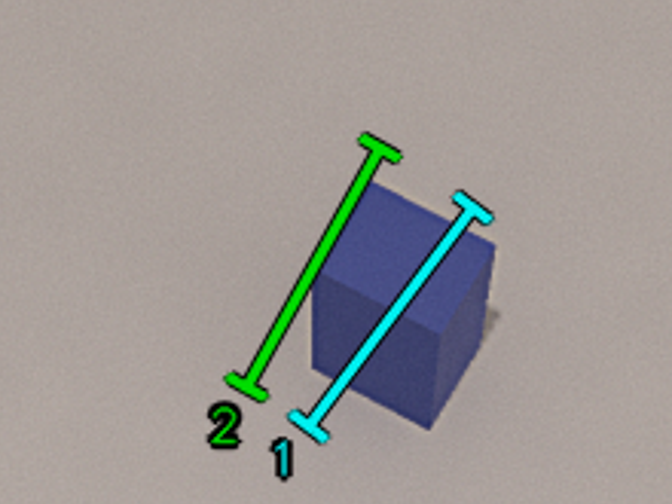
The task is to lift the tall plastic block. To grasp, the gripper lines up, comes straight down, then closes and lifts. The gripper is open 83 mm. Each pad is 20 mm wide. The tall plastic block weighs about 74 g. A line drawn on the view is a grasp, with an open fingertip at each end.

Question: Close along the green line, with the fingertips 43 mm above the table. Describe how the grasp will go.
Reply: It's held firmly, and lifts cleanly.
